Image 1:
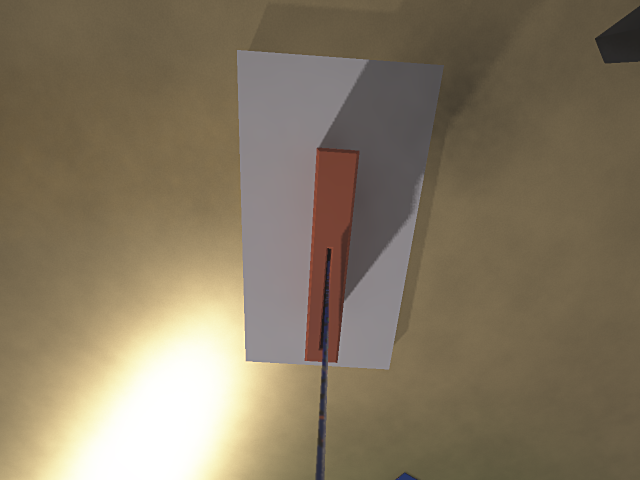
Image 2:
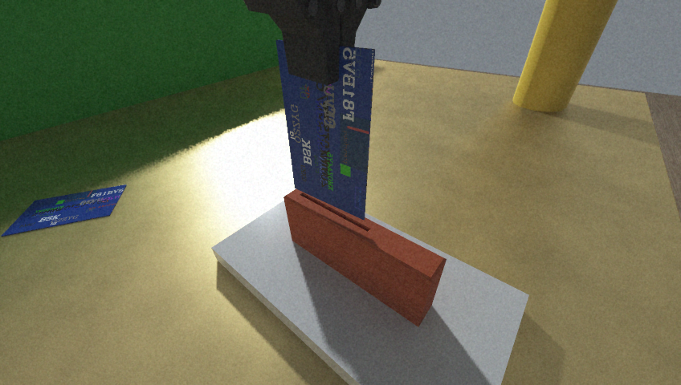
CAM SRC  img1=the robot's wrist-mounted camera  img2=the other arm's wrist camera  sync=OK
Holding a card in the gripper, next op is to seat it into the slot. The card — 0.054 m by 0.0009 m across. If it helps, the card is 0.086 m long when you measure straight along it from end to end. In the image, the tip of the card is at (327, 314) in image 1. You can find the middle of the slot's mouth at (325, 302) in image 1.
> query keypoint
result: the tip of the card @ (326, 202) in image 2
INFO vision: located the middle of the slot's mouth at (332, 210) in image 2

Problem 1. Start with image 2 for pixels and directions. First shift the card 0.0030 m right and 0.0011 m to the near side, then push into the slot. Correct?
No. Turn the card 3.3 deg clockwise, as seen from its tail end. Then make that move, and push it straight in.
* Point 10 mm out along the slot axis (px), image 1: (325, 314)
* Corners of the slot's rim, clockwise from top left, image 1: (327, 249), (331, 250), (323, 348), (320, 348)
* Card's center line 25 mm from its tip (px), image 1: (326, 354)
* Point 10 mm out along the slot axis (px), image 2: (331, 197)
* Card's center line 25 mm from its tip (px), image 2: (325, 167)
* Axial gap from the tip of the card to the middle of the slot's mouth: 0.0056 m
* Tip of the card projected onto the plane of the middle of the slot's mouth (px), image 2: (327, 209)
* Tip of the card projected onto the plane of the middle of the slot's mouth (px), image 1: (327, 308)
